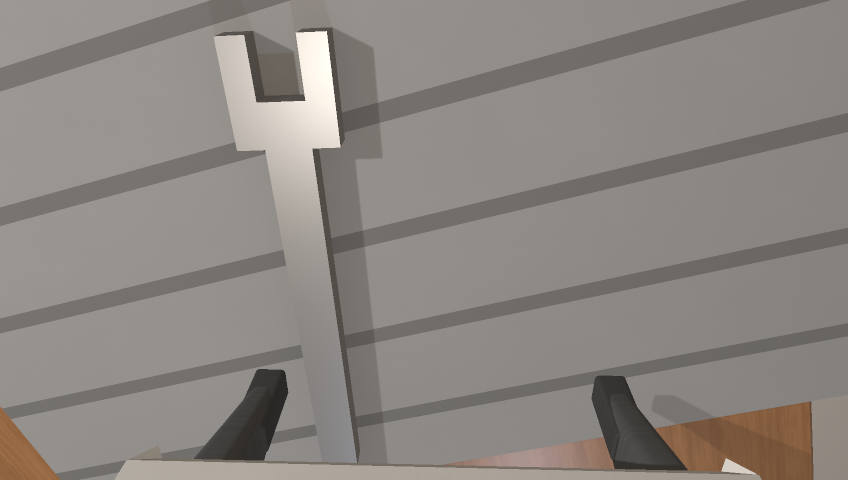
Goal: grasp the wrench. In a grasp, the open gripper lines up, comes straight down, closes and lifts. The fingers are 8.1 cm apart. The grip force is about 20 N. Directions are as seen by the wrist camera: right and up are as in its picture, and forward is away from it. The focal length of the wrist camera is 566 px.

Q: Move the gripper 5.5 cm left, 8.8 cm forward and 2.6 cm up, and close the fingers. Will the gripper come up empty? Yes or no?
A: No

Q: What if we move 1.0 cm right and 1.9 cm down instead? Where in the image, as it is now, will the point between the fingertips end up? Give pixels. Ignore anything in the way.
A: (477, 455)

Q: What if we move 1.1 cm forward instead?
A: (437, 374)
